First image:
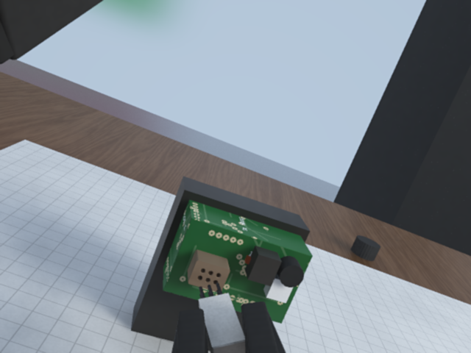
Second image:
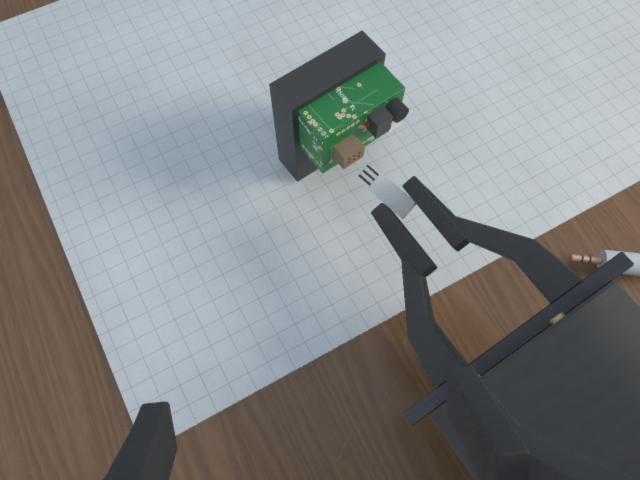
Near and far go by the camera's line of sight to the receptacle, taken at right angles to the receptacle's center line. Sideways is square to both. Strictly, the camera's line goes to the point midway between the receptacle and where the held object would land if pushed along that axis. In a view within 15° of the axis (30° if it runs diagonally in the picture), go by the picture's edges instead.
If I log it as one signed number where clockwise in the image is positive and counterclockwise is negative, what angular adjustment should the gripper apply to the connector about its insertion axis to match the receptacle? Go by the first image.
26°
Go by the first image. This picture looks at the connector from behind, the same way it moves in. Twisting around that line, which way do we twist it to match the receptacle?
Clockwise.
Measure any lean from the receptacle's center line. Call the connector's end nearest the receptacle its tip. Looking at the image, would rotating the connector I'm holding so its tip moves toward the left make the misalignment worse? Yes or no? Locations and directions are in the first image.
Yes
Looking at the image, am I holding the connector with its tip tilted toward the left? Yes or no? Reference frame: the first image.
Yes
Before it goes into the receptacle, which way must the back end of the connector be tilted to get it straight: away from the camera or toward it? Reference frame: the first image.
The back end must be tilted 10° toward the camera.
